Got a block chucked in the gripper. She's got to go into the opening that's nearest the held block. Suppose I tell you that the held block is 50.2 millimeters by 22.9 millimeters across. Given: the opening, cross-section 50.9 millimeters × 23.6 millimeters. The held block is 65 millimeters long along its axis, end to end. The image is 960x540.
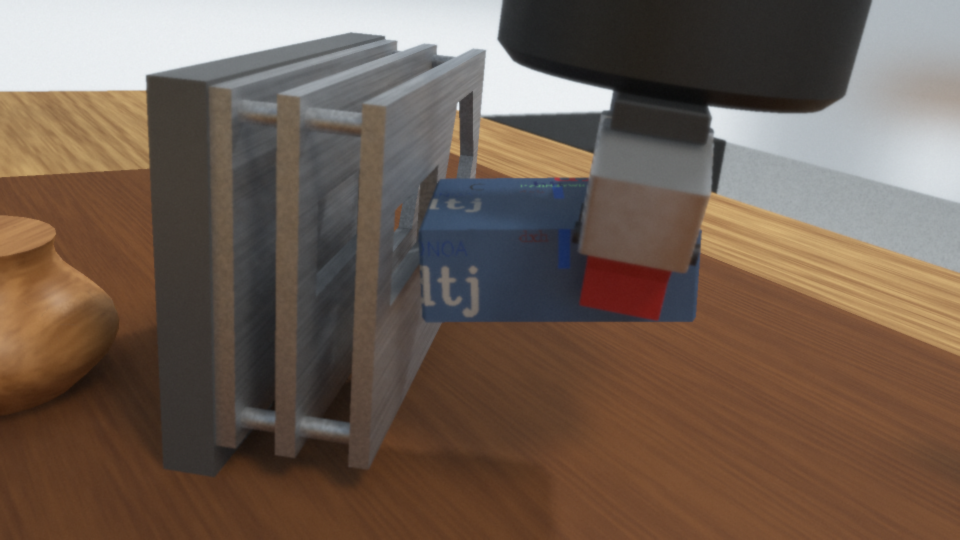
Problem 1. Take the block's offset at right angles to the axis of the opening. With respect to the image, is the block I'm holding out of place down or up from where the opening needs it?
down

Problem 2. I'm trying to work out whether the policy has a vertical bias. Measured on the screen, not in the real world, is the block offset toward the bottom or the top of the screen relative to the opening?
Bottom

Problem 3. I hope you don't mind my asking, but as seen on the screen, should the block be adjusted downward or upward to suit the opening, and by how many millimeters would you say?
Upward, 3.4 mm

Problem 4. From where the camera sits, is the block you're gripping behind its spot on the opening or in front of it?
Behind

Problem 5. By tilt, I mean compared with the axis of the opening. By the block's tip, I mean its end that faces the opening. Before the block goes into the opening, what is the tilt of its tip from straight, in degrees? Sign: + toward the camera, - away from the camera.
+4°

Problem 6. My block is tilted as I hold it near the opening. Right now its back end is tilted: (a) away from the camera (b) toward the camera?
a

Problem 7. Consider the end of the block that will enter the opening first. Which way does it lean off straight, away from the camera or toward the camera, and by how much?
Toward the camera, 4°

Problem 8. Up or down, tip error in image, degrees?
Down 8°

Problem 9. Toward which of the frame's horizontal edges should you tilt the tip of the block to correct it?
Toward the top edge

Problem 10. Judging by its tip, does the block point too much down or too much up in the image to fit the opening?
down
